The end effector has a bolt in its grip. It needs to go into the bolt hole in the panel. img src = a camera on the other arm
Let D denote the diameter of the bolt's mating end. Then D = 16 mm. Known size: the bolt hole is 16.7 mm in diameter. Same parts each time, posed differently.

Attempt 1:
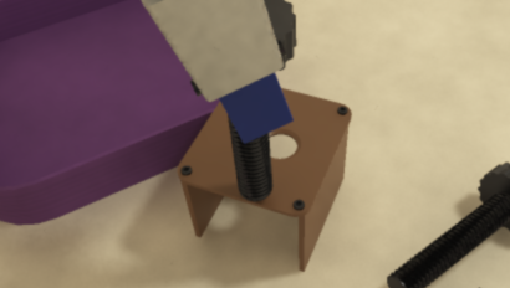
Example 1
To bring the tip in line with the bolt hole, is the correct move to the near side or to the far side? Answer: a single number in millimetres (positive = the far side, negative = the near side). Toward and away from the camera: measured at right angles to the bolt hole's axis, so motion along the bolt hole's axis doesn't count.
+30

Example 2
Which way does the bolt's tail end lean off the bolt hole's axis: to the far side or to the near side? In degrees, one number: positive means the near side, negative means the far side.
0
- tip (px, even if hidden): (255, 188)
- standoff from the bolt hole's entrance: 5 mm

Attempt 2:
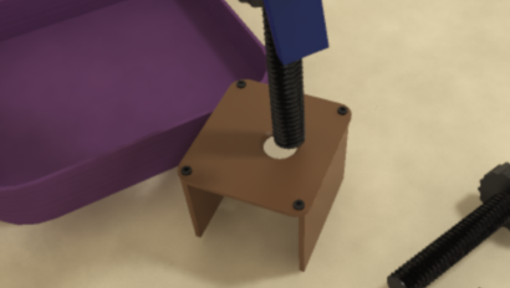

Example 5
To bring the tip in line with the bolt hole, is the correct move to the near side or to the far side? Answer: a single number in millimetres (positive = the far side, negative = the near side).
+1

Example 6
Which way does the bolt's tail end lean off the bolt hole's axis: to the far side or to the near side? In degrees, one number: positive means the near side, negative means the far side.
-5
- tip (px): (289, 139)
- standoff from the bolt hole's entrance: 4 mm

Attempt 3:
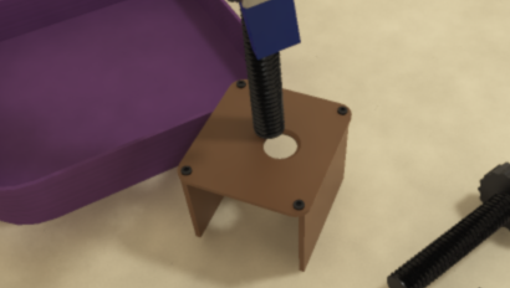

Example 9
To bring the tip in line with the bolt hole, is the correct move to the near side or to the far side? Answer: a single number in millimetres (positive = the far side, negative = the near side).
-10

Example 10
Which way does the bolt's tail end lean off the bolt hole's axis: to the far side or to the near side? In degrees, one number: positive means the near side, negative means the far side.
-4
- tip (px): (269, 129)
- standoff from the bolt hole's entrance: 1 mm

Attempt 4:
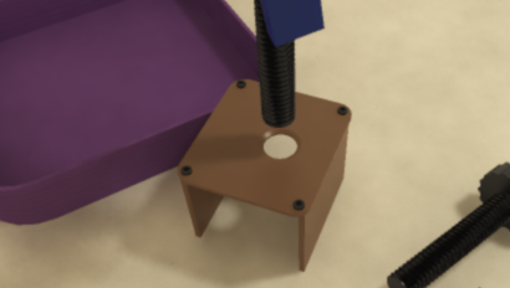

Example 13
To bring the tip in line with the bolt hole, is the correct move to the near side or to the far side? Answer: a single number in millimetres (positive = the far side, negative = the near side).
0

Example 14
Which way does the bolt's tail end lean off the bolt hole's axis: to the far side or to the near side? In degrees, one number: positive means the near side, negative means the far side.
0
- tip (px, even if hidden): (278, 116)
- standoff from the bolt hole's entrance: 19 mm

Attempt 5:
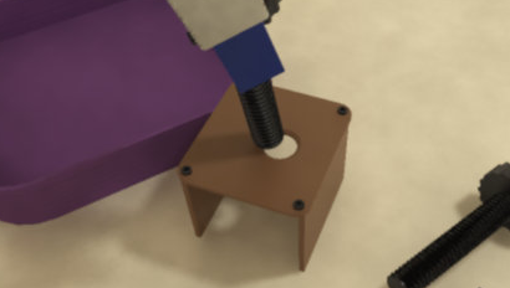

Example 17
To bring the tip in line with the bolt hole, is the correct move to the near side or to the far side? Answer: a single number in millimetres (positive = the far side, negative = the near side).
-2

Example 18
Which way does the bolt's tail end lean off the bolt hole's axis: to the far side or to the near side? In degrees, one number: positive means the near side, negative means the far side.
+4
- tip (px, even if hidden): (268, 137)
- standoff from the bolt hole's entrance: 3 mm

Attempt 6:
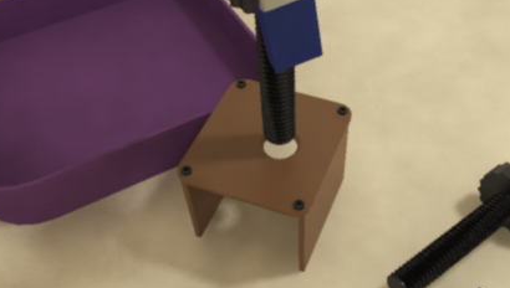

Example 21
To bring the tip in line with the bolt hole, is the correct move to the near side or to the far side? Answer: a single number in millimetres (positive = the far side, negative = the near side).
0

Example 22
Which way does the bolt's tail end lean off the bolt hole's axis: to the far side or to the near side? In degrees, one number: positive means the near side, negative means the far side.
0
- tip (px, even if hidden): (279, 133)
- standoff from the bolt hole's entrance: 8 mm

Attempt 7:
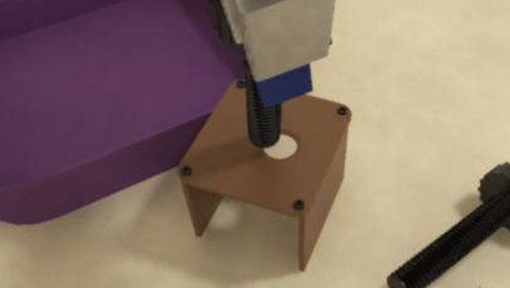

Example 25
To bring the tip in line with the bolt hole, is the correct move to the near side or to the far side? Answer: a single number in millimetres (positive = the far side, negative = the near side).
+1

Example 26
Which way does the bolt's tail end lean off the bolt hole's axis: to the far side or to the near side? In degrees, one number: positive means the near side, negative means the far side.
+10
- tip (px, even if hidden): (264, 135)
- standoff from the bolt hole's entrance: 8 mm
